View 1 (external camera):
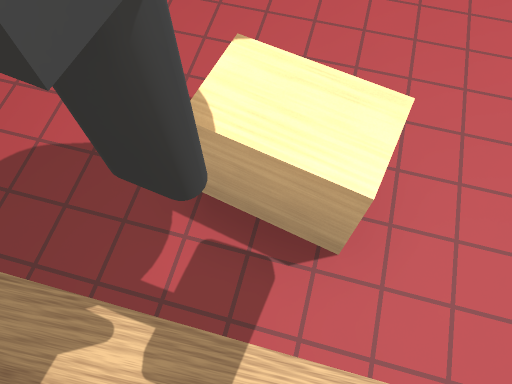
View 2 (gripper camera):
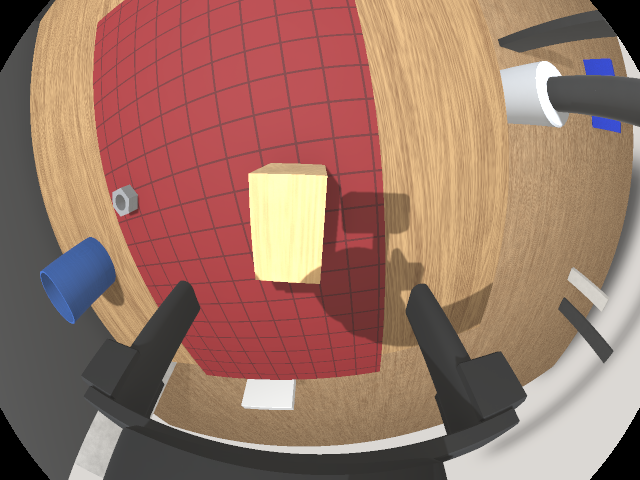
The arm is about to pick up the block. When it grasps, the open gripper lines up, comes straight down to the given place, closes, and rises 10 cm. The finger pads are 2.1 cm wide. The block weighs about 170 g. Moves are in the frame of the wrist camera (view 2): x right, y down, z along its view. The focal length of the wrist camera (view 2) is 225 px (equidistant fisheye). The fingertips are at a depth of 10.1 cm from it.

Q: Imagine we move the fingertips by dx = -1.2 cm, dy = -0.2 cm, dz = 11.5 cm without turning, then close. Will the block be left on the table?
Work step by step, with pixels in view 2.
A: Open fingertips: (245, 267) and (351, 268)
Their height above the table: 2.3 cm
Way in: clear.
Between the pads: nothing. They close 0.4 cm to the side of it.
Answer: Yes

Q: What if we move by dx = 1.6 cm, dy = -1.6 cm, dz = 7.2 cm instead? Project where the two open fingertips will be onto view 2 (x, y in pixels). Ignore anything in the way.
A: (260, 257) and (394, 257)

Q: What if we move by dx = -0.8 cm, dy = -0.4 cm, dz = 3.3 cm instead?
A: (211, 278) and (376, 281)

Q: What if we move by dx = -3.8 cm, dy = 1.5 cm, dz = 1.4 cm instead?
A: (163, 308) and (329, 322)

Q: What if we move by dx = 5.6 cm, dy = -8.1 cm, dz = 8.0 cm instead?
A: (311, 178) and (430, 183)
